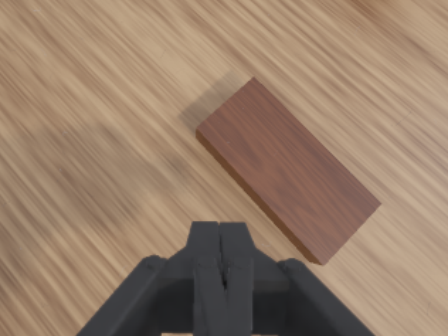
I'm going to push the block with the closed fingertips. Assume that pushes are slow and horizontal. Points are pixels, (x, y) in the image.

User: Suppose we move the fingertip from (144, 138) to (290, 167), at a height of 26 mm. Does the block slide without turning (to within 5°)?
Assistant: No.
